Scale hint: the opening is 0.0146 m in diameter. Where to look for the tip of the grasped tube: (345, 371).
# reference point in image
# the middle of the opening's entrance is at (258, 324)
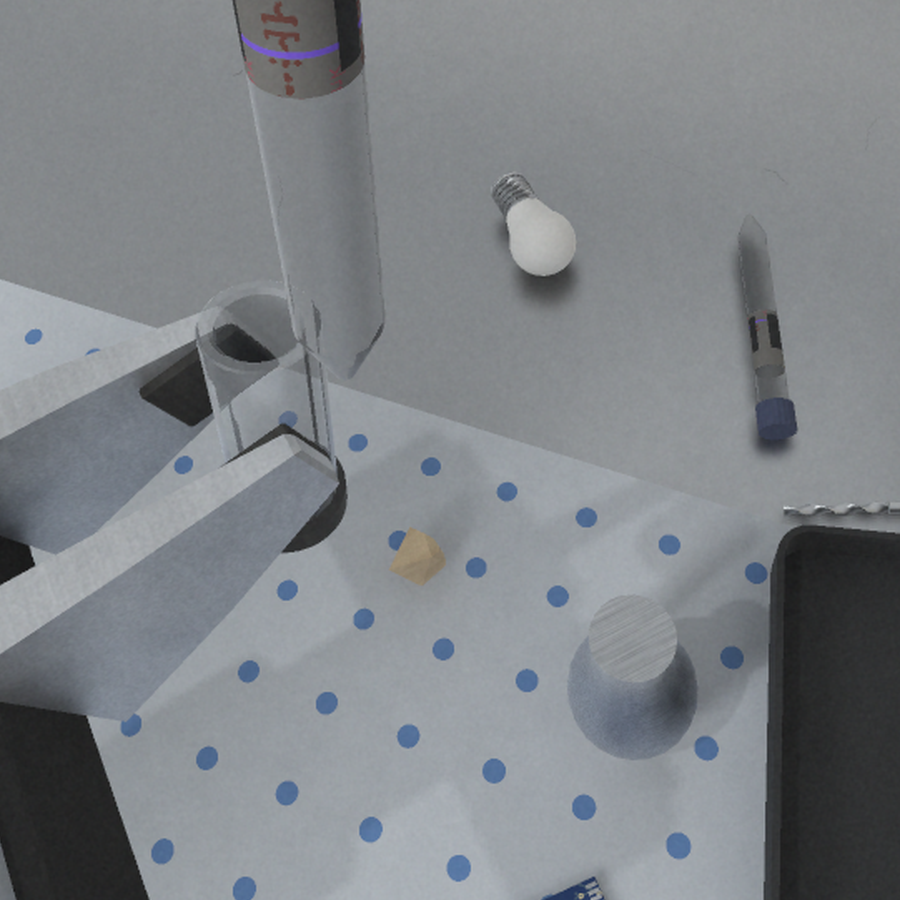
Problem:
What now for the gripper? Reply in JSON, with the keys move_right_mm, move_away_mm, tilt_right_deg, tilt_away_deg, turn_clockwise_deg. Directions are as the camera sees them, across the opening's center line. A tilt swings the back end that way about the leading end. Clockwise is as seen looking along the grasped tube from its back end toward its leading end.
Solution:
{"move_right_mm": -11.5, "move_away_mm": 29.1, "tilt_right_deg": 2, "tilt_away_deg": 1, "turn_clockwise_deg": 0}
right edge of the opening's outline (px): (303, 318)
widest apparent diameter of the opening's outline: 92 px
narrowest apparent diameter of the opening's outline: 68 px
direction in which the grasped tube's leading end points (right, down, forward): [0.00, 0.63, 0.78]
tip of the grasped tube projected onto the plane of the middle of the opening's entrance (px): (353, 461)
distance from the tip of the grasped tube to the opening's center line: 31.3 mm
